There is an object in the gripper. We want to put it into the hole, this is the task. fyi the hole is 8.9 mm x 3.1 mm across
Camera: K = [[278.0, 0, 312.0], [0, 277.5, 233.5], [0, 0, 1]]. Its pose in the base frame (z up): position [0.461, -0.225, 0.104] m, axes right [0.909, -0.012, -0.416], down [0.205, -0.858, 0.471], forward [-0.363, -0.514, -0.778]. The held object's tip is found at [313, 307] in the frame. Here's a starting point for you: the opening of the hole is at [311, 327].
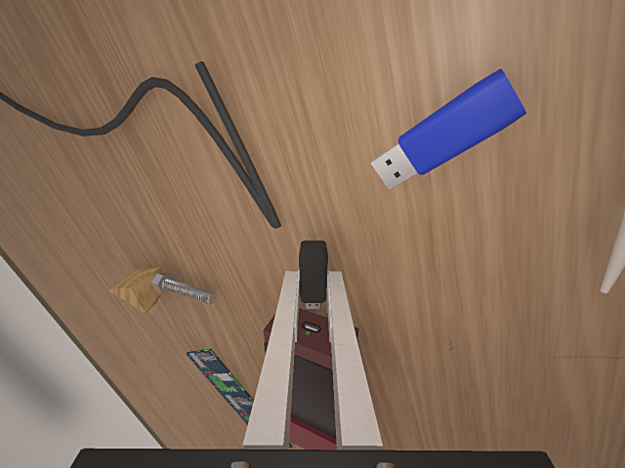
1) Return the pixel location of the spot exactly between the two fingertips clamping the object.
[313, 277]
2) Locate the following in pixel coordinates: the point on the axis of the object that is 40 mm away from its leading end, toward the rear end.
[313, 244]
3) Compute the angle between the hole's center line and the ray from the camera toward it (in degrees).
40.5°
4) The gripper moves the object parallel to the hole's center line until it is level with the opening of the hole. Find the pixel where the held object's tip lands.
[313, 322]
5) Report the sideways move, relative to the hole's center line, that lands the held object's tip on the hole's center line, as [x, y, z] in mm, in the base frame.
[0.2, 0.0, 3.1]
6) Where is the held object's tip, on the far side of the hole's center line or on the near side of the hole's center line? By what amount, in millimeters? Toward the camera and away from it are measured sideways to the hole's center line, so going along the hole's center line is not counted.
Far side, 2.9 mm
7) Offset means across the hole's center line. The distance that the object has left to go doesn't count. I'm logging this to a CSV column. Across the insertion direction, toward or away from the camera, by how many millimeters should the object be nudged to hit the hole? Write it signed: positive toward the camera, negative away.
2.9
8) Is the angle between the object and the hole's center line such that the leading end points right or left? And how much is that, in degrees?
Left, 0.7°
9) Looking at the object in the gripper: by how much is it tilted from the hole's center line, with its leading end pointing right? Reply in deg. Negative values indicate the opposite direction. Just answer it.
-0.7
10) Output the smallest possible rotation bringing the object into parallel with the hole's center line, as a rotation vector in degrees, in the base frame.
[-2, 0, 2]
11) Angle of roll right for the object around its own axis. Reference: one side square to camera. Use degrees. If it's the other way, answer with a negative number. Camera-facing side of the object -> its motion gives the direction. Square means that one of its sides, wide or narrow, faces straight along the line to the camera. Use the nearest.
0.0
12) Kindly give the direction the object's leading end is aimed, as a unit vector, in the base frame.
[-0.03, -1.00, -0.03]
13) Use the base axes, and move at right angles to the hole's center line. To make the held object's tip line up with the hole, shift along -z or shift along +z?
+z
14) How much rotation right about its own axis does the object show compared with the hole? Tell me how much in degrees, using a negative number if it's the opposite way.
+24.3
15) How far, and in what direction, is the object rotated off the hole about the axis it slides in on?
24.3 degrees counterclockwise
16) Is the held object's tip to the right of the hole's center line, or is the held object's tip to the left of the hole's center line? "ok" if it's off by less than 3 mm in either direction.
ok
